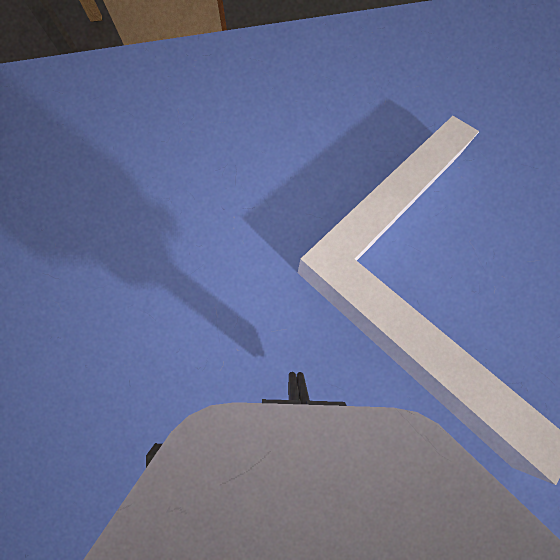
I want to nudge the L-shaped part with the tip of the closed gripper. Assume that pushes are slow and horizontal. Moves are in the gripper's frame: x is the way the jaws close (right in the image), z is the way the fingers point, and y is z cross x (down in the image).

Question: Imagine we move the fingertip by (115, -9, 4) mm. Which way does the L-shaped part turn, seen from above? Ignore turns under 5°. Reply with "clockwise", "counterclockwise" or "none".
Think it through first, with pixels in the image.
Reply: The push goes from (295, 382) to (512, 370).
In the image, it goes mostly right.
The center of mass is at (406, 260).
The push's line passes below the center of mass.
Pushing right, below the center of mass, turns it counterclockwise.
Answer: counterclockwise

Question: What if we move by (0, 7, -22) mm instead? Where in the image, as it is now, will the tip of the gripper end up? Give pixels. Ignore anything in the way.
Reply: (298, 421)

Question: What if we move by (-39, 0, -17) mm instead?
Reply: (211, 395)

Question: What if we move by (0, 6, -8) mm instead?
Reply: (296, 402)
